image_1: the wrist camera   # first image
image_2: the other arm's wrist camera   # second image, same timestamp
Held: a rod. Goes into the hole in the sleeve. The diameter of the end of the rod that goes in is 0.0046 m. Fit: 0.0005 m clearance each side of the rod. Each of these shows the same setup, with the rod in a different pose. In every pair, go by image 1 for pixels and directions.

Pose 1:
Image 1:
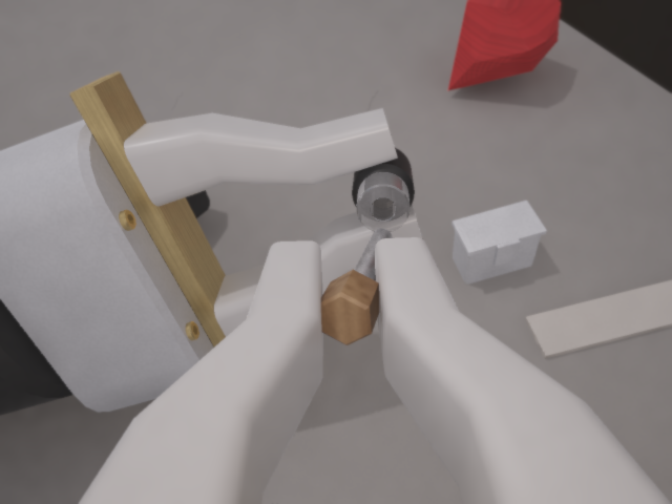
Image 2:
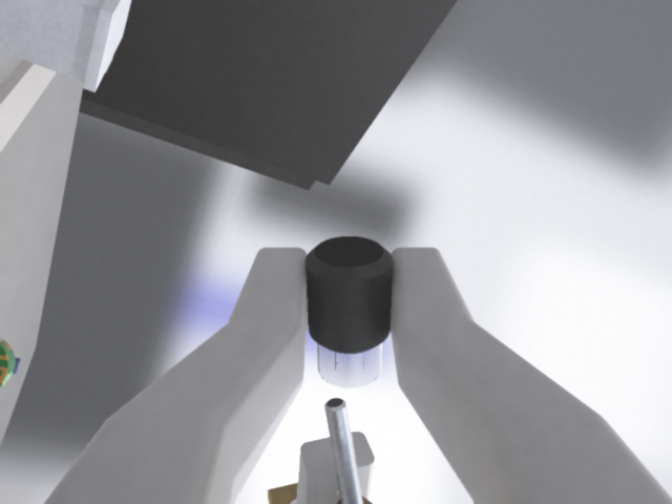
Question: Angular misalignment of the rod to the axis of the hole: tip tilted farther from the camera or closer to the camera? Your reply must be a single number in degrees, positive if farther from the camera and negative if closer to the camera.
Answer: 5

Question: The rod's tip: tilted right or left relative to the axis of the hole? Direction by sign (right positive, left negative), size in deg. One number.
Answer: 10
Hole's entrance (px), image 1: [383, 209]
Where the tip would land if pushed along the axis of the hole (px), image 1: [382, 222]

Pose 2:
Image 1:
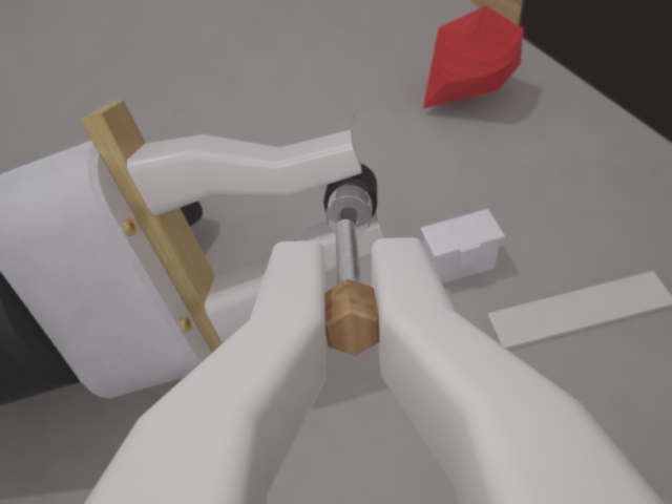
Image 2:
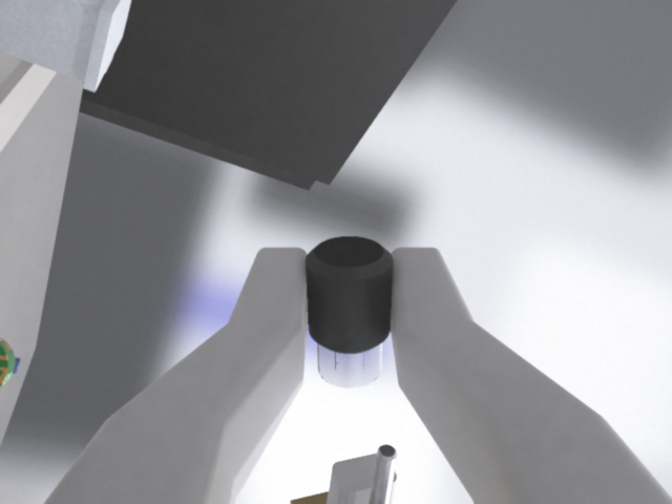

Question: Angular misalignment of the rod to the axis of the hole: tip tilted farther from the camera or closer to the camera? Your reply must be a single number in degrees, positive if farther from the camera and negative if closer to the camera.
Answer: -3

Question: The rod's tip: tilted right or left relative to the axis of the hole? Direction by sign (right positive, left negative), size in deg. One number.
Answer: -5
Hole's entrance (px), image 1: [348, 217]
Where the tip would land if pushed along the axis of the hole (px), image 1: [350, 185]

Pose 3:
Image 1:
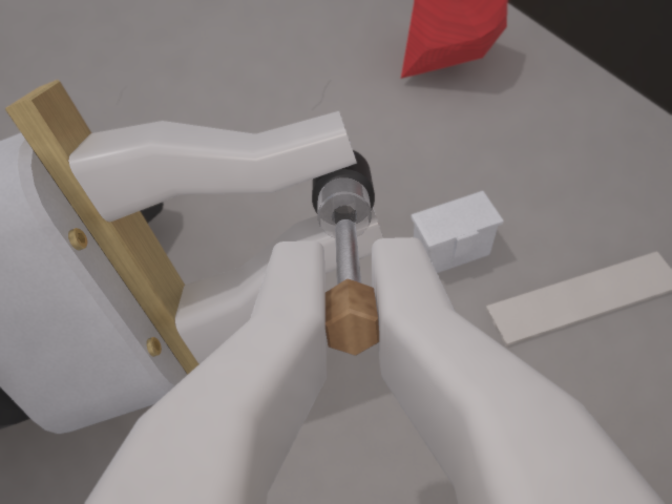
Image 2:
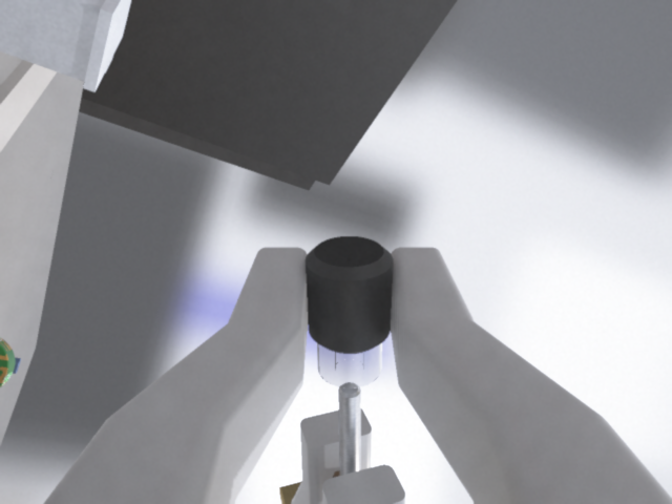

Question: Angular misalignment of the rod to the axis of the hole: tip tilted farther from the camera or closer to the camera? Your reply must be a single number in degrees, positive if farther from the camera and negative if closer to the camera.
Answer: 0

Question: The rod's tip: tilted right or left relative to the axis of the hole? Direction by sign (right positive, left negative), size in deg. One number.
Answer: 0
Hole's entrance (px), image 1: [344, 217]
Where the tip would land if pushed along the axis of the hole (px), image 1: [344, 217]
